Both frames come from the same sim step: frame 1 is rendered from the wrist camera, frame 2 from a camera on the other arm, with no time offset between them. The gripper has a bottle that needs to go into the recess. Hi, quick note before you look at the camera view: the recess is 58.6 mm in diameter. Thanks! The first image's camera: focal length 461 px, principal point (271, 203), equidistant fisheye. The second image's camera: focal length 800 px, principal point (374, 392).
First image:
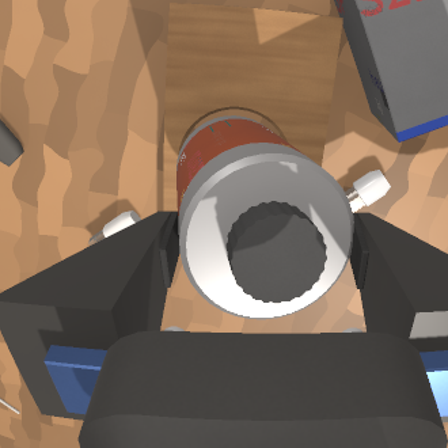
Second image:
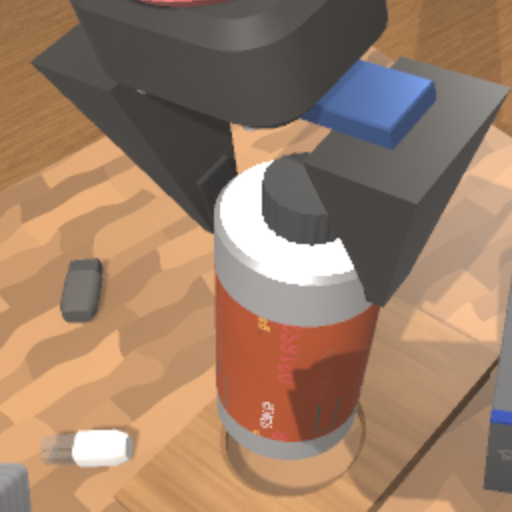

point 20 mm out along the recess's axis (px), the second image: (285, 405)
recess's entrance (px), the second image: (292, 430)
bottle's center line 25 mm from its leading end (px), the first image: (237, 181)
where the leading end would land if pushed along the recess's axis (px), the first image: (232, 157)
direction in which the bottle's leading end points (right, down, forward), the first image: [-0.21, -0.30, 0.93]
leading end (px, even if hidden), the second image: (287, 403)
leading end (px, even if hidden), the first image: (231, 169)

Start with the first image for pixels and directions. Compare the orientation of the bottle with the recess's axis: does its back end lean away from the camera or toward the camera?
toward

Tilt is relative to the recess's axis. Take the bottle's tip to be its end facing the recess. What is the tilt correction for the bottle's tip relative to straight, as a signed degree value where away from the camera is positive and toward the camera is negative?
-10°
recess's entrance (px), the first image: (234, 161)
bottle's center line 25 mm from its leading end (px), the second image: (291, 365)
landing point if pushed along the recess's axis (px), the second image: (293, 425)

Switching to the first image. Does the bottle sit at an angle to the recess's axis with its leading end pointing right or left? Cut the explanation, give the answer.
left
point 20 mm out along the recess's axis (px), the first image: (233, 175)
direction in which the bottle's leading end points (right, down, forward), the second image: [-0.15, 0.59, 0.80]

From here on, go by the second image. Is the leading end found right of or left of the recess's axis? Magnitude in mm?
1 mm right

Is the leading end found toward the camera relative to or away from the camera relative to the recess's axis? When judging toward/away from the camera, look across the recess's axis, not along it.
away

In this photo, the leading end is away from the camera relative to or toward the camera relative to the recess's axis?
away
